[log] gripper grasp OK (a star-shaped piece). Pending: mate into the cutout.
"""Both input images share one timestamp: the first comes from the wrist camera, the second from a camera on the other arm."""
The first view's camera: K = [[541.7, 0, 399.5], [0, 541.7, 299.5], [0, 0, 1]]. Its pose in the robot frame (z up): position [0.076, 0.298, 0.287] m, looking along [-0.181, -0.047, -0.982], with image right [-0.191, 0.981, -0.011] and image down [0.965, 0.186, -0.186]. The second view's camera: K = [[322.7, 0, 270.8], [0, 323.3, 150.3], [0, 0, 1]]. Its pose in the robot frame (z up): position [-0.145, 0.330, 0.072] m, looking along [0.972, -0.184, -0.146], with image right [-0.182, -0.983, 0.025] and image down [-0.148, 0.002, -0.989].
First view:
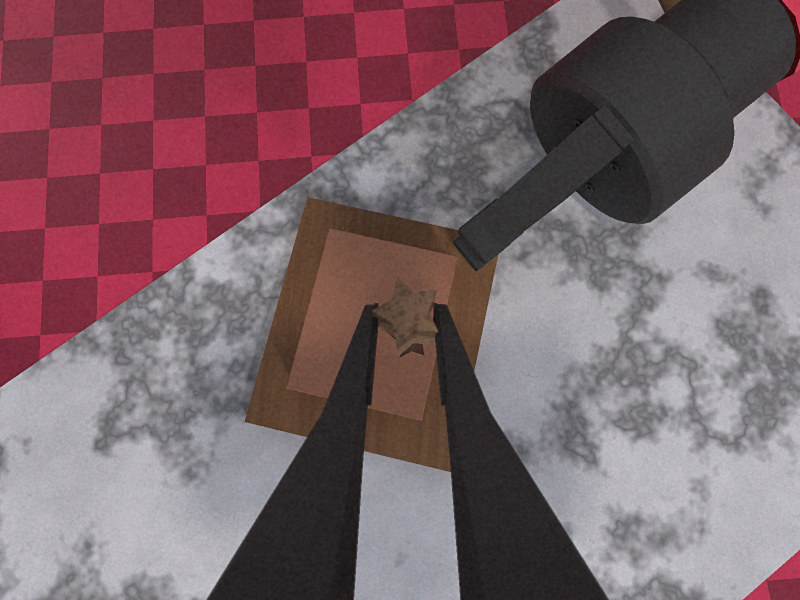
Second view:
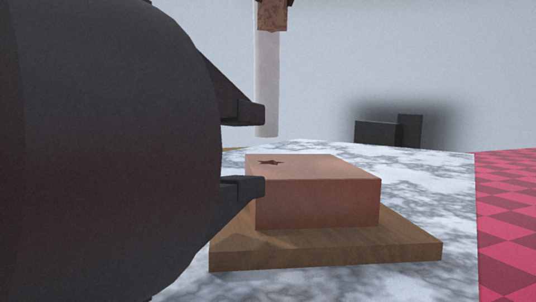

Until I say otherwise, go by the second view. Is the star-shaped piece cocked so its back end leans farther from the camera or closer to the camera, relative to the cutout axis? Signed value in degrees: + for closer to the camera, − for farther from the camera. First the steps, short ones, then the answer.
Tip at (272, 29)
10 mm back along its center line: (272, 12)
If it were straight, that would be at (272, 12)
The difference has a component of 0.0 px closer to the camera
At about 0.47 px/mm, that's 0.0 / 0.47 = 0.0 mm
Its back end leans asin(0.0 / 10) = 0° that way
Answer: 0
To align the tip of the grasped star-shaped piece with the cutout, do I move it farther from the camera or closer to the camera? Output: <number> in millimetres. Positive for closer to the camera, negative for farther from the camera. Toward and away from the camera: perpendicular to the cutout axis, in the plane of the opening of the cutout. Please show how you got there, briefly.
Tip at (272, 29), cutout at (270, 162)
Gap along the axis ≈ 79.7 mm
Pushed straight in, it lands at (269, 160)
Its miss has a component of 1.6 px farther from the camera
Scale that way ≈ 0.29 px/mm
Offset = 1.6 / 0.29 = 5.5 mm
Answer: 5.5
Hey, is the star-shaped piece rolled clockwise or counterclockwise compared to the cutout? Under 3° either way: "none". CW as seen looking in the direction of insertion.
Counterclockwise
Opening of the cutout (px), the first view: (410, 339)
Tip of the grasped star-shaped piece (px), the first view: (407, 327)
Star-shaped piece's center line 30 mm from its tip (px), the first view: (408, 312)
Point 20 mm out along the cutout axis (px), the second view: (270, 130)
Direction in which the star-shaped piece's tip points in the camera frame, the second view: [-0.03, 0.99, 0.15]
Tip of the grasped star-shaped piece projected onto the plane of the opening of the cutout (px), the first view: (407, 350)
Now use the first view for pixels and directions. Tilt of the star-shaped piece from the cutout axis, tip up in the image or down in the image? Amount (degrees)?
0°
